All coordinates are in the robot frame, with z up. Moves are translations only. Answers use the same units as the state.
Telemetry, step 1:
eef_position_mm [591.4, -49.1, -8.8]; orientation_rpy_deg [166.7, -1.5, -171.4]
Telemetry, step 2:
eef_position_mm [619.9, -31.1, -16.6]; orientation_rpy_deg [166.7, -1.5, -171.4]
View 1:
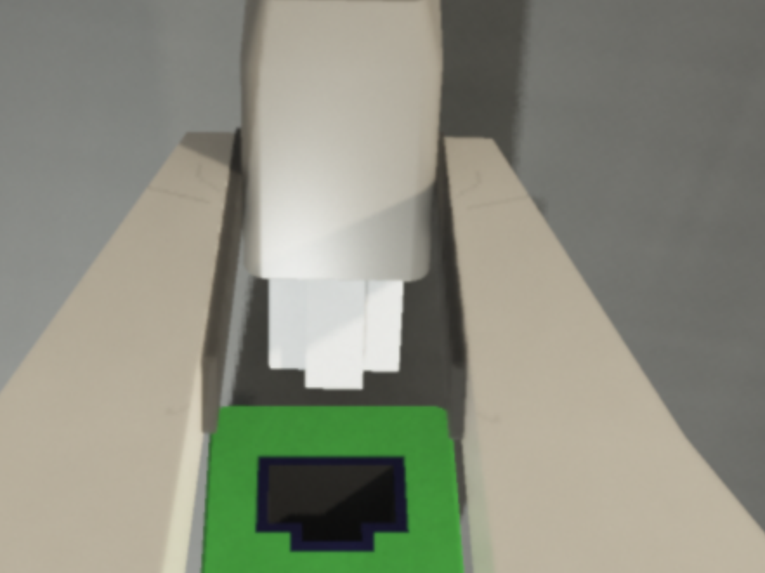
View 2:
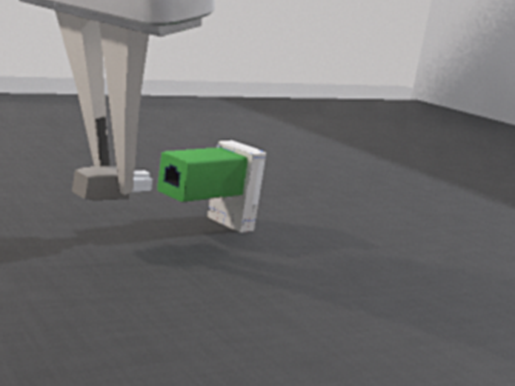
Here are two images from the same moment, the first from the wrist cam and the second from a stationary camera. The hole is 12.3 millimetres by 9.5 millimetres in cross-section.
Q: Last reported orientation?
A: [166.7, -1.5, -171.4]

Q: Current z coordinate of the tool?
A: -16.6 mm

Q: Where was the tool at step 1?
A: [591.4, -49.1, -8.8]

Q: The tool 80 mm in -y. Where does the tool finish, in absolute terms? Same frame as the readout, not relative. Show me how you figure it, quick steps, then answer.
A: Now at [619.9, -31.1, -16.6]
Move by [0.0, -80.0, 0.0]
x: 619.9 + 0.0 = 619.9
y: -31.1 - 80.0 = -111.1
z: -16.6 + 0.0 = -16.6
Final answer: [619.9, -111.1, -16.6]
